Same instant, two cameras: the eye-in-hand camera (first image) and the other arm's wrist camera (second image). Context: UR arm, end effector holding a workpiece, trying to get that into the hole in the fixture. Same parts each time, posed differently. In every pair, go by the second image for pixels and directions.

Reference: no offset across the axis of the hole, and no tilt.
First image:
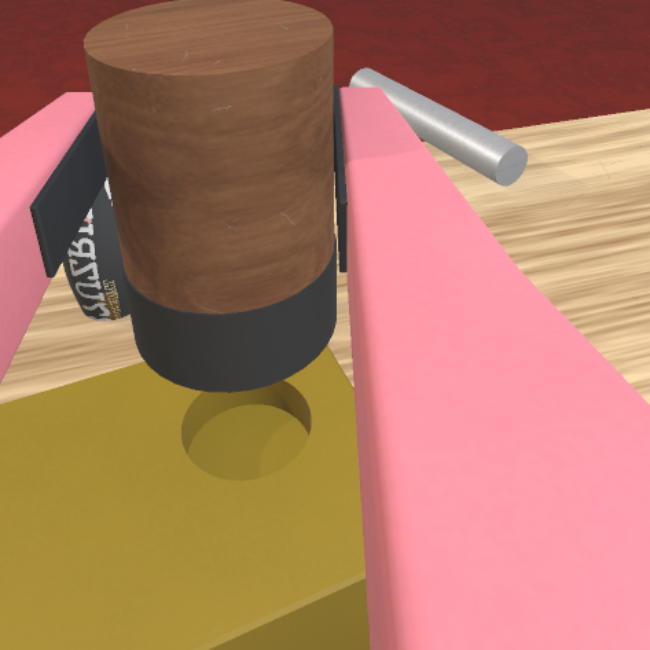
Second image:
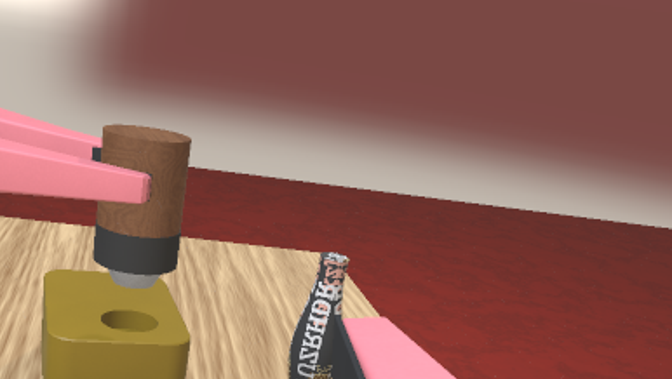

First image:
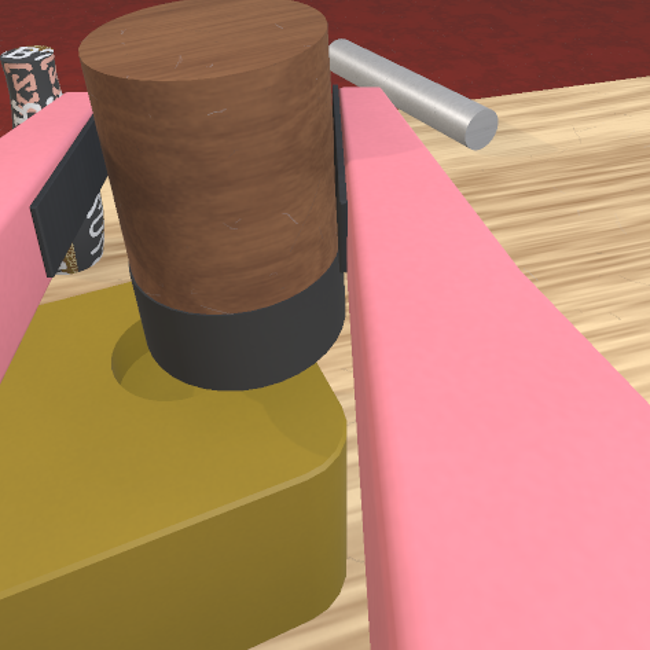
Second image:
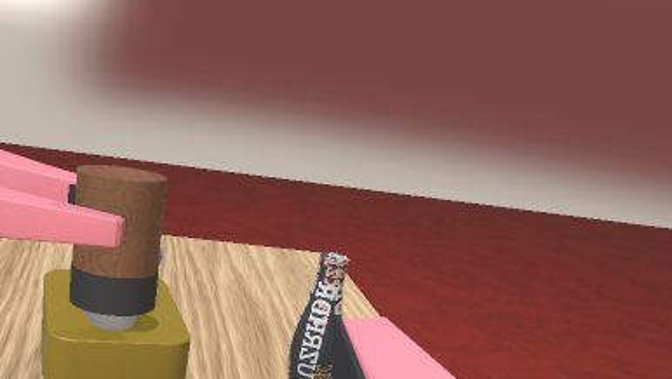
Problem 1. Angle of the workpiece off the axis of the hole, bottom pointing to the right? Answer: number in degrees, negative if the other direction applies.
0
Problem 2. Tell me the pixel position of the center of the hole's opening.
(129, 320)

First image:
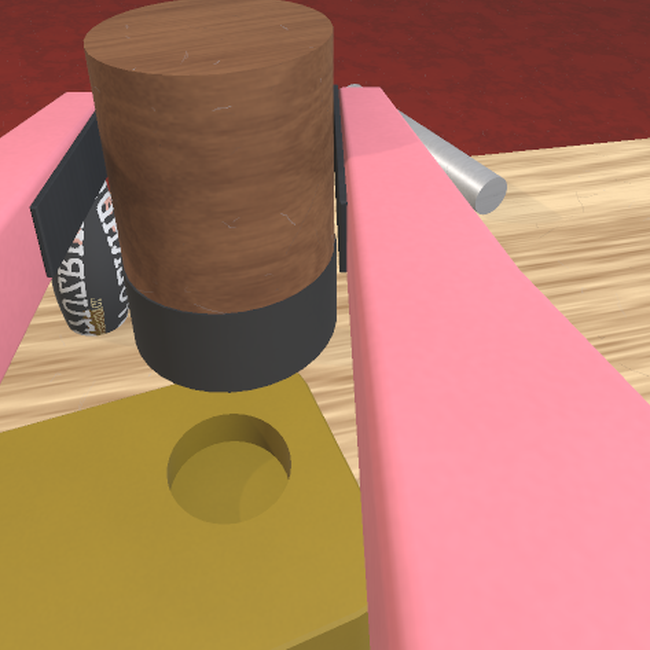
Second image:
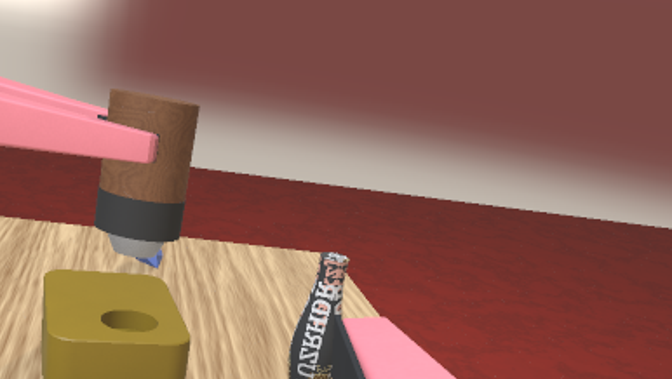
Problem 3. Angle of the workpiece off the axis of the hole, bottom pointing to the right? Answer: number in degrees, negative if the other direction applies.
-2
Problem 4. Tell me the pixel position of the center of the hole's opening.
(129, 320)

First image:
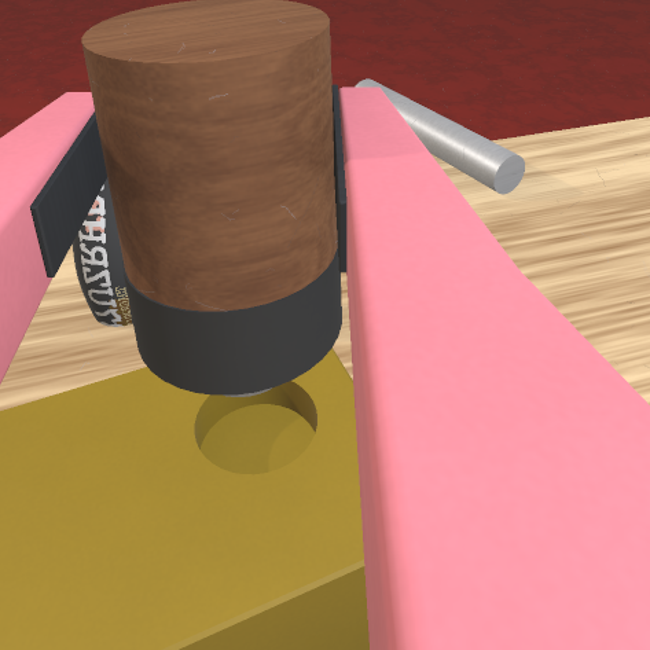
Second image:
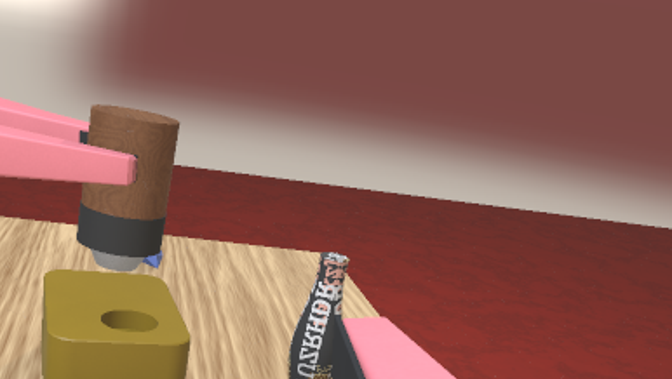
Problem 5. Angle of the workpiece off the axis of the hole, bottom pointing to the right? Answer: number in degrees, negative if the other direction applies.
-3
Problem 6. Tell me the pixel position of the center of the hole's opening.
(129, 320)
